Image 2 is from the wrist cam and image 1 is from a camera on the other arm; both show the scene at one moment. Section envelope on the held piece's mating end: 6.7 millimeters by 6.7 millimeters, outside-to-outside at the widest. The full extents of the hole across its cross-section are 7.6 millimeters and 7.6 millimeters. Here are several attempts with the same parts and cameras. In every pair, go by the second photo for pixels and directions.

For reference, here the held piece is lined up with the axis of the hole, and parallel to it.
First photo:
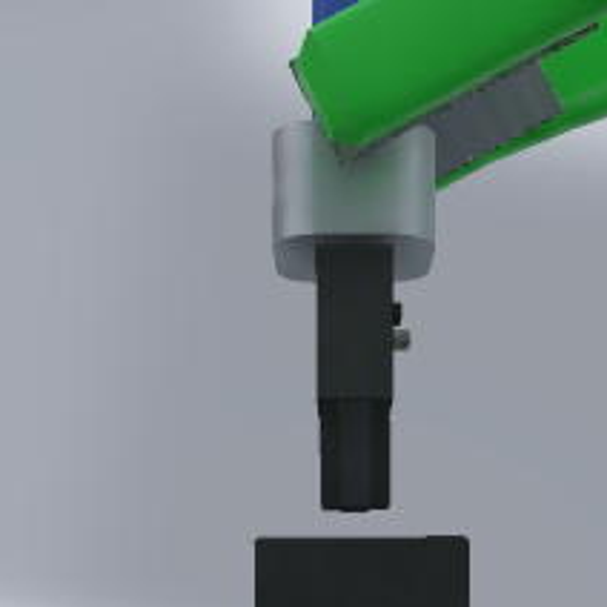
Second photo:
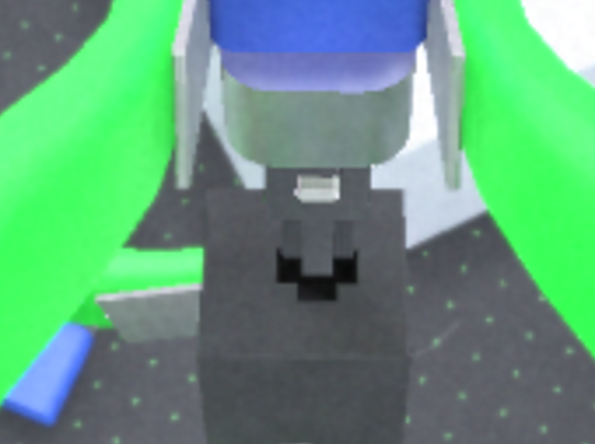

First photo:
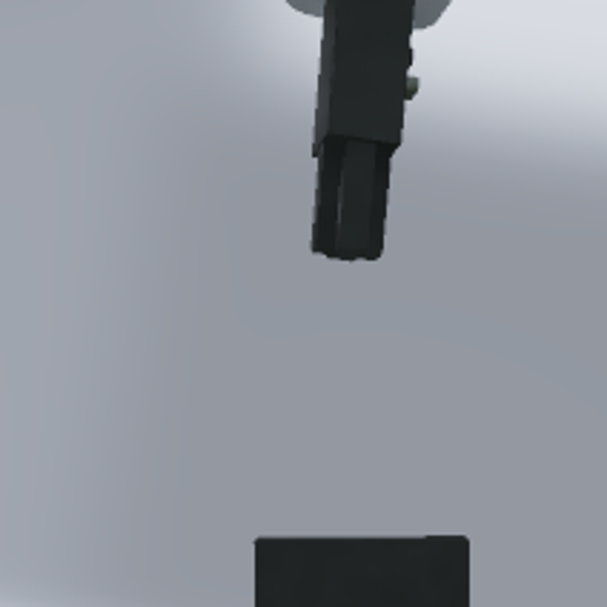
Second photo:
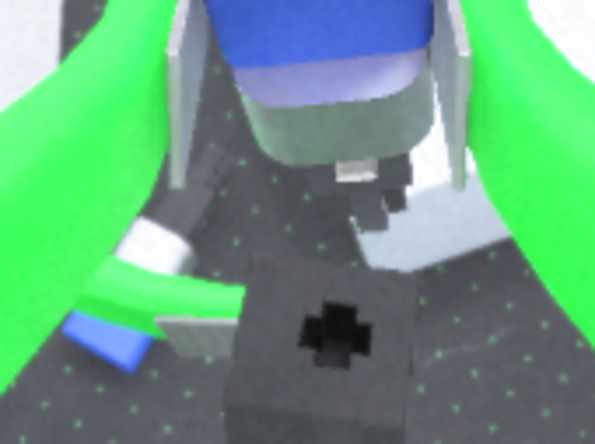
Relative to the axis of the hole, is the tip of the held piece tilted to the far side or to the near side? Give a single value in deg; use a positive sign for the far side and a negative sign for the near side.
4.8
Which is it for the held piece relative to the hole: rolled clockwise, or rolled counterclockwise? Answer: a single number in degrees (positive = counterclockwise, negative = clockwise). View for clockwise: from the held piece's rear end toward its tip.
10.2

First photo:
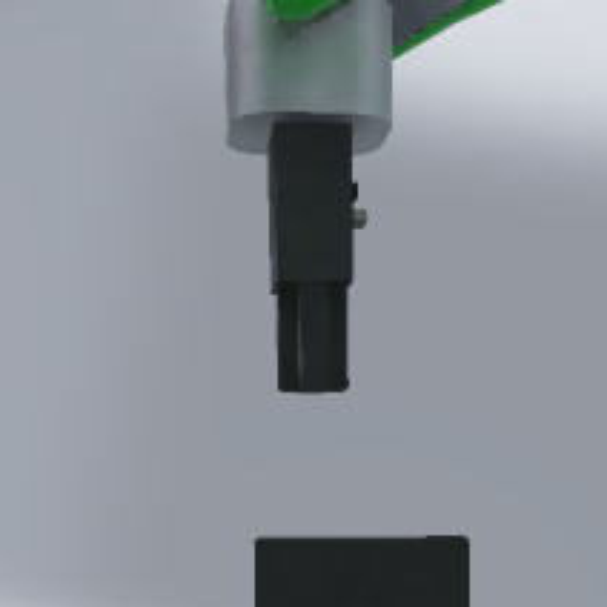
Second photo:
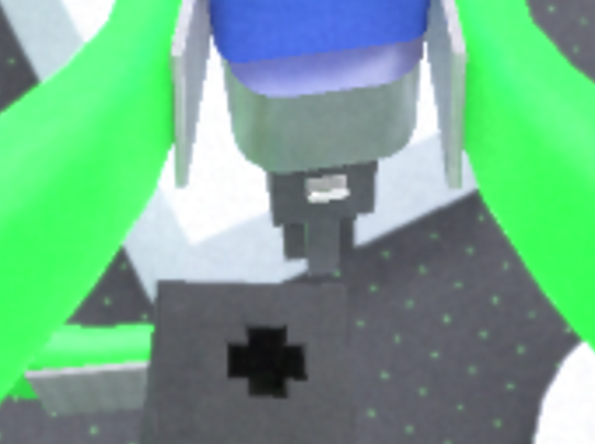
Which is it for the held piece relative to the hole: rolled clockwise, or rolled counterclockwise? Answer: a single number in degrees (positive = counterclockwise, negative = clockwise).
6.9

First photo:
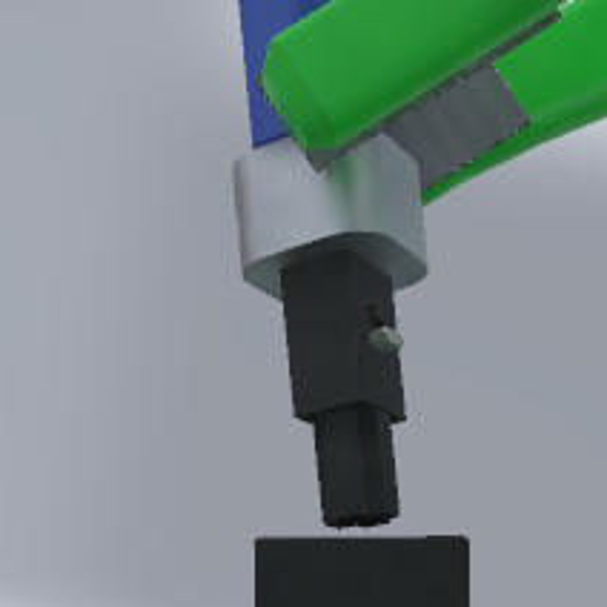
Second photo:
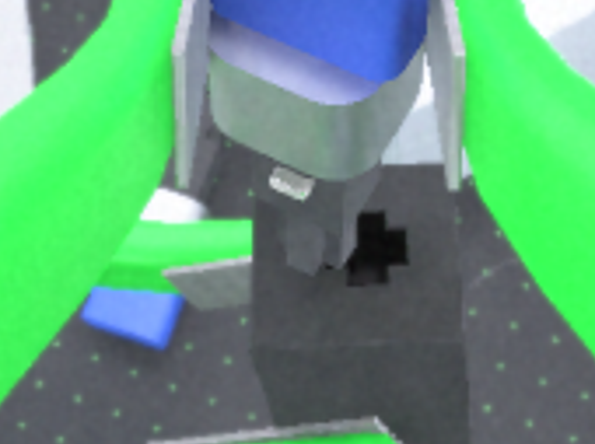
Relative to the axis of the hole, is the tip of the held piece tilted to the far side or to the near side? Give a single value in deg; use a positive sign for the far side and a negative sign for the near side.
-4.1
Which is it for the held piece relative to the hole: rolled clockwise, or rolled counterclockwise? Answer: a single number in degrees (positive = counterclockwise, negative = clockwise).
-28.7
